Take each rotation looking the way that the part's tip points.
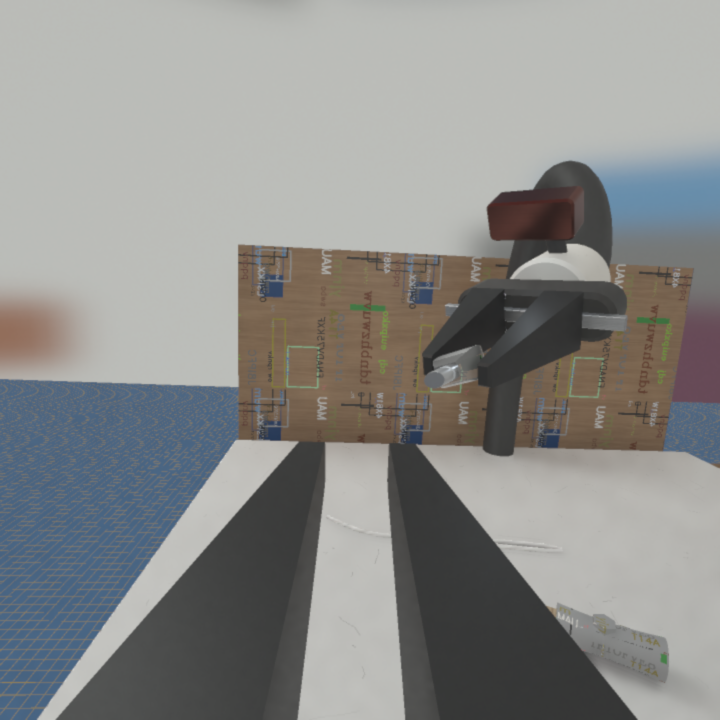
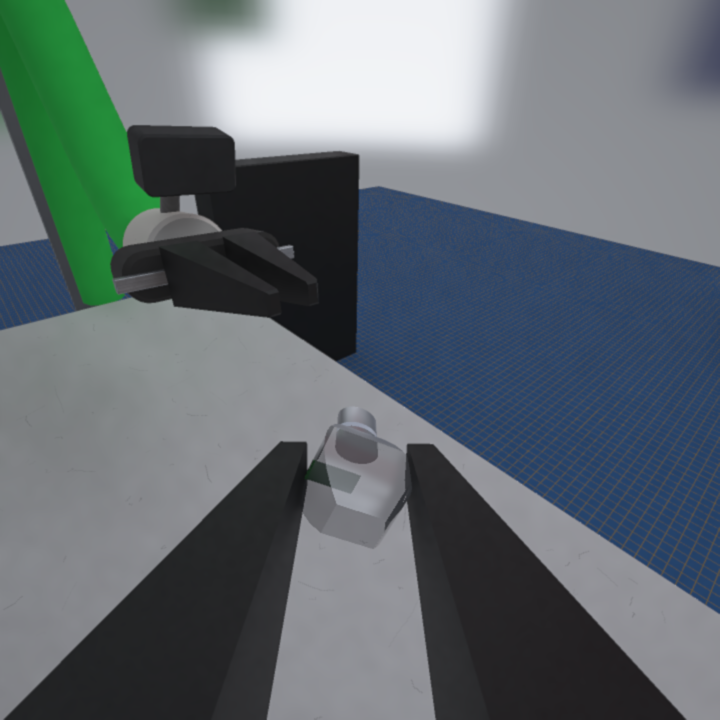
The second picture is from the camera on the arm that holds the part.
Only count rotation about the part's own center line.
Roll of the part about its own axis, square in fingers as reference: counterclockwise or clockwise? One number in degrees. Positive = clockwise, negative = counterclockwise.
23
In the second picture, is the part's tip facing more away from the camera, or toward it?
away
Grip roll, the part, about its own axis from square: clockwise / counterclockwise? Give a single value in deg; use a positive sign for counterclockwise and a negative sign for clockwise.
-23
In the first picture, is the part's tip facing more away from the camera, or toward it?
toward
